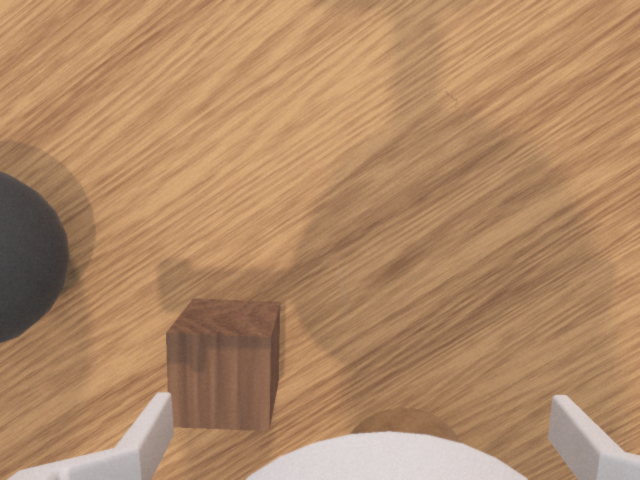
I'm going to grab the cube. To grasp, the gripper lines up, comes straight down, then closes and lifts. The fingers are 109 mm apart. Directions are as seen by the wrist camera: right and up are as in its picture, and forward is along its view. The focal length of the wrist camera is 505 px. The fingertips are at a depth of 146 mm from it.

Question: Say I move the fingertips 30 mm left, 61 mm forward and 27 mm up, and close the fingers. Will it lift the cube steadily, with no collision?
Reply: No.

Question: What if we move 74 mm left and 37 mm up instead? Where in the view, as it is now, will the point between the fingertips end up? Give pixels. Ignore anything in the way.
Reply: [104, 289]

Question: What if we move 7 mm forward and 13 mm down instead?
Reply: [358, 452]
